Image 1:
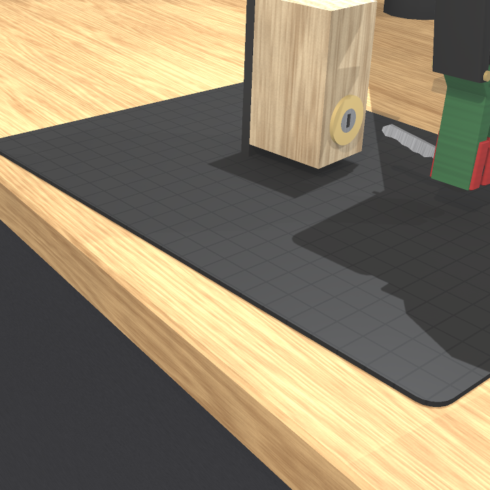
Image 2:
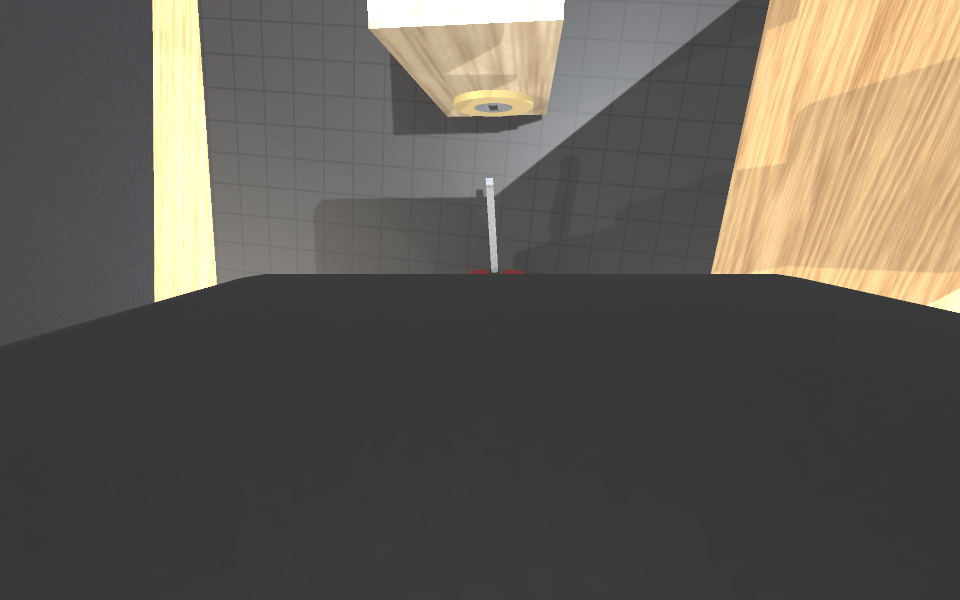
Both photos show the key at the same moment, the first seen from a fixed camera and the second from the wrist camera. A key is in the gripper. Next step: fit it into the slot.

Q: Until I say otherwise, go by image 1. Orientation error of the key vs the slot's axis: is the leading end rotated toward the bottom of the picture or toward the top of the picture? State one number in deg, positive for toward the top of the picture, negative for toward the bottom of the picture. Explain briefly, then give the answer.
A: Leading end at [383, 128]
20 mm back along its center line: [416, 144]
If it were straight, that would be at [417, 138]
The difference has a component of 6.5 px toward the bottom of the picture
At about 2.03 px/mm, that's 6.5 / 2.03 = 3.2 mm
Its rear end leans asin(3.2 / 20) = 9° that way, so its leading end points toward the top of the picture
Final answer: 9
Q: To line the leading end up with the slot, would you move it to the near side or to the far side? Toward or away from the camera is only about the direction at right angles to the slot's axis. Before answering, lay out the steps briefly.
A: Image 1: leading end at [383, 128], slot at [348, 120]
Image 2: leading end at [489, 177], slot at [493, 107]
Let g be the gap along the axis, d the offset away from image 1's camera, and s the offset downward in image 1
s ≈ -1.6 mm
In image 1 it looks 18.2 mm out along the axis: 0.84 g + 0.54 d = 18.2
In image 2 it looks -1.4 mm across the axis (right is positive): 0.95 d - 0.3 s = -1.4
Solving: g = 22.9 mm, d = -2.0 mm
Final answer: Far side
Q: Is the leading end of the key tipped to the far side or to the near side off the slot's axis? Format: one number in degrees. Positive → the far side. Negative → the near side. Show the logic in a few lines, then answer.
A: Leading end at [383, 128]
20 mm back along its center line: [416, 144]
If it were straight, that would be at [417, 138]
The difference has a component of 2.1 px to the far side
At about 0.95 px/mm, that's 2.1 / 0.95 = 2.2 mm
Its rear end leans asin(2.2 / 20) = 6° that way, so its leading end points to the near side
Final answer: -6
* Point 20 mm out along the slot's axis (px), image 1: [379, 130]
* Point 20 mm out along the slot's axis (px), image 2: [493, 169]
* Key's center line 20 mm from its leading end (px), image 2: [492, 234]
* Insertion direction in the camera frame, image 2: [0.00, -0.97, -0.22]
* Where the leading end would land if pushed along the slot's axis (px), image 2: [489, 106]
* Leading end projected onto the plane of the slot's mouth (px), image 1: [347, 117]
